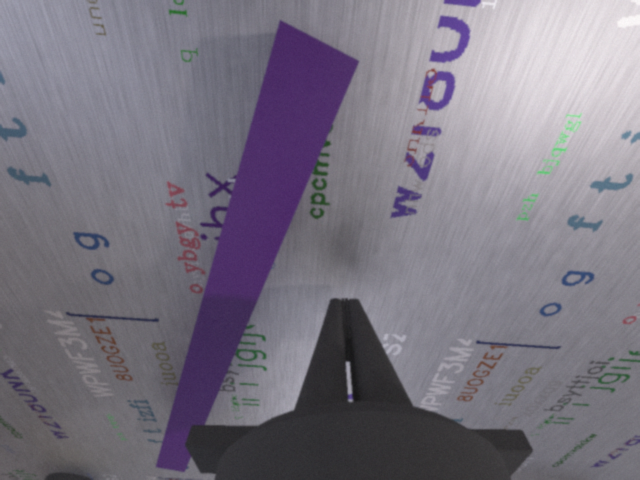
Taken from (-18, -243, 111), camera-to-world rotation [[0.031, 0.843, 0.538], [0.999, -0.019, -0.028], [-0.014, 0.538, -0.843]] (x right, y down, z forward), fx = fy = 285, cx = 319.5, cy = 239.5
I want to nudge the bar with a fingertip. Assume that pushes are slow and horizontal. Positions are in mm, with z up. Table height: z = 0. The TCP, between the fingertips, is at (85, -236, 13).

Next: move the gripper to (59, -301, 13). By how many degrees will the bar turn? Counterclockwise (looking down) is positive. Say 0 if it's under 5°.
17
